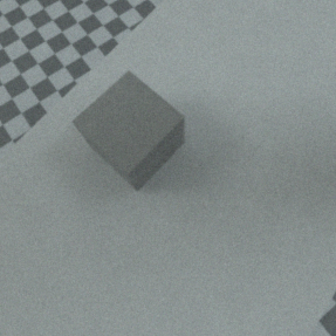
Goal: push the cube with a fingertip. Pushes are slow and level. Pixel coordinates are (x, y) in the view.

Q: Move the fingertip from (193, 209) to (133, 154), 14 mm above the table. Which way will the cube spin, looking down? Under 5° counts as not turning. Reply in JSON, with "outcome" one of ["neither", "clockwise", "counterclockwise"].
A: {"outcome": "clockwise"}
